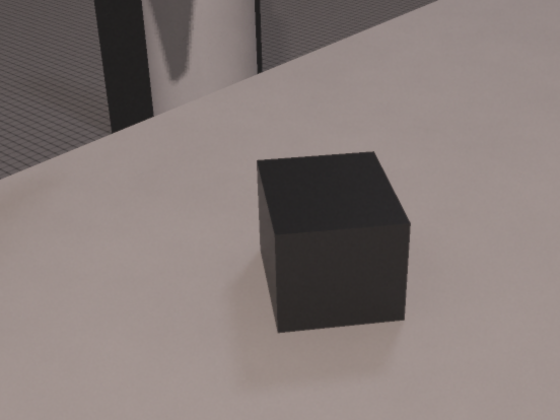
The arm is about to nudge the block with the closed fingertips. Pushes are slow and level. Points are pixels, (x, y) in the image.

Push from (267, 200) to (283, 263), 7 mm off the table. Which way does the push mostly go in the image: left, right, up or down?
down

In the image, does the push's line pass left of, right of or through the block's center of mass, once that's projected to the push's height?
Left of it

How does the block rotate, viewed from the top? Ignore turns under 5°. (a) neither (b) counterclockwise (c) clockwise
b
